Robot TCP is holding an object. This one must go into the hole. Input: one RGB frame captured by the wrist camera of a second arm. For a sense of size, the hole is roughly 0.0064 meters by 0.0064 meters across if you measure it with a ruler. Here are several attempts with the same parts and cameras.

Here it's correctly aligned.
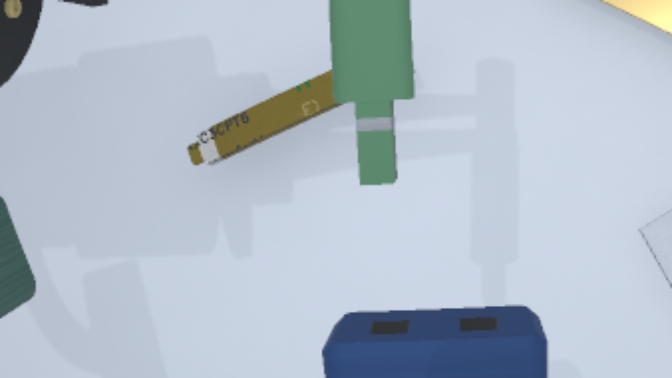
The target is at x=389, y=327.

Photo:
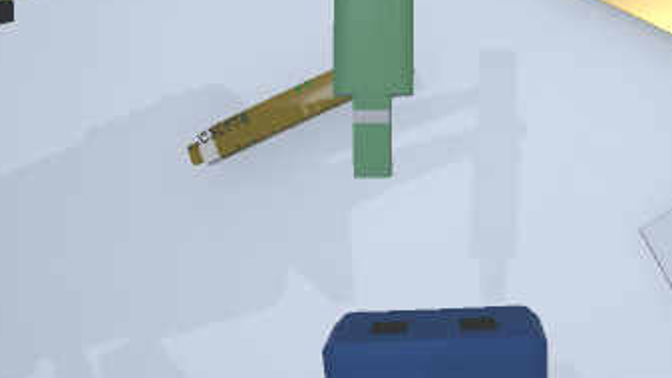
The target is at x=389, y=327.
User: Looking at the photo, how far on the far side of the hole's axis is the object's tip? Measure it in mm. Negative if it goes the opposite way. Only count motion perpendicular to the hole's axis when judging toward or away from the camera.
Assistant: -0.9

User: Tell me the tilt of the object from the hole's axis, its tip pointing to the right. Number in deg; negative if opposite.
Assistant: -3

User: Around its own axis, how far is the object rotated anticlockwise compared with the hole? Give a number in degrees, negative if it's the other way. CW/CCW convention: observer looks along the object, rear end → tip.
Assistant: 0

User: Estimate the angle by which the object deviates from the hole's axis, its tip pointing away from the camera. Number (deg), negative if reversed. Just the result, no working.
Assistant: -6
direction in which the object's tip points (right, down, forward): [0.00, 1.00, 0.07]

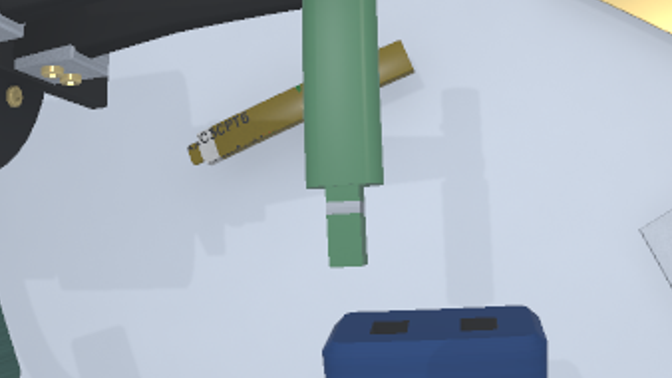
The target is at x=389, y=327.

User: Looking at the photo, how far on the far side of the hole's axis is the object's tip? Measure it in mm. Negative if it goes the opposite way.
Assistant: -0.4

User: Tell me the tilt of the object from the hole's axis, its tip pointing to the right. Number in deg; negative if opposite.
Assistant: -1

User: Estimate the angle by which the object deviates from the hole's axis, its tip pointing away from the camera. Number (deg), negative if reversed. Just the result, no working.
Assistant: -12
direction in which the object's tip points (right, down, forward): [0.06, 1.00, -0.04]

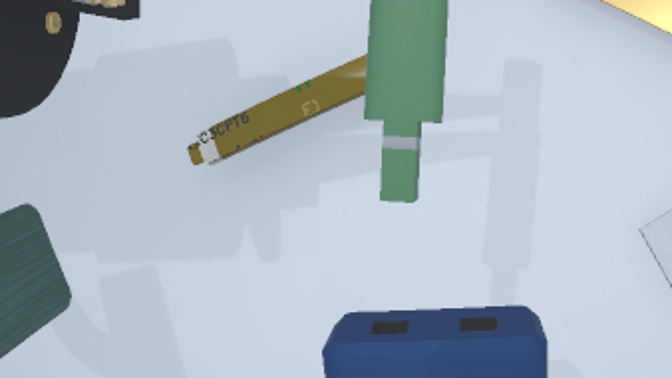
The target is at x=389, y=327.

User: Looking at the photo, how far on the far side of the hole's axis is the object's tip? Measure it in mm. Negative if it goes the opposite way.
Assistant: +2.0

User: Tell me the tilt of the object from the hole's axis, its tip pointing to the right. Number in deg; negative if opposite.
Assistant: -6

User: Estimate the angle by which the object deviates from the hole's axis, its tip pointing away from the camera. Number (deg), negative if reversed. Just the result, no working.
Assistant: -4
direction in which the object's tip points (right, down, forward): [-0.05, 0.99, 0.10]

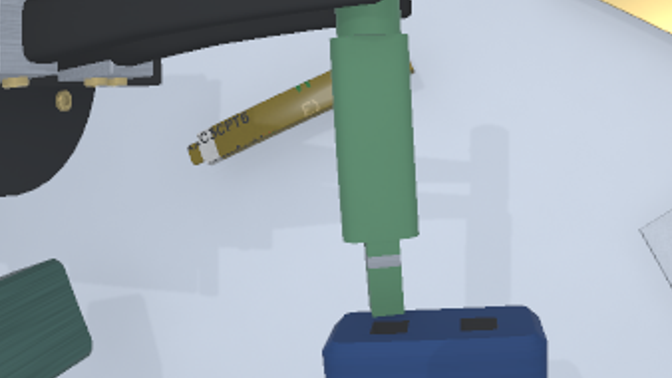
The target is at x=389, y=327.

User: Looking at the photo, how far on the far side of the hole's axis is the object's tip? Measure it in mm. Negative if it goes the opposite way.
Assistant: +3.6

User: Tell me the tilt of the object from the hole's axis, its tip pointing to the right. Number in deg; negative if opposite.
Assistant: 0

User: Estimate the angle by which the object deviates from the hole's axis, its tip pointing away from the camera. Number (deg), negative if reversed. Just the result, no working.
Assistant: 0
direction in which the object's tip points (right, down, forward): [0.05, 0.98, 0.17]

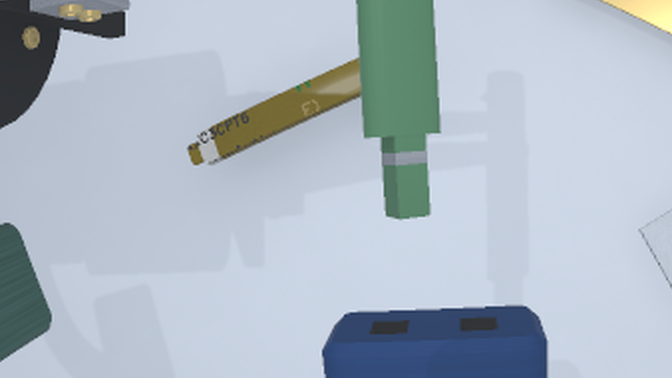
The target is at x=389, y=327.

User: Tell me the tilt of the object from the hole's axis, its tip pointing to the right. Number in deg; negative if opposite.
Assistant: 0

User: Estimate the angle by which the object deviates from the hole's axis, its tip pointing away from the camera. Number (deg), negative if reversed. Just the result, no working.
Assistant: -3
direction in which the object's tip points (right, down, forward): [0.06, 0.99, 0.13]
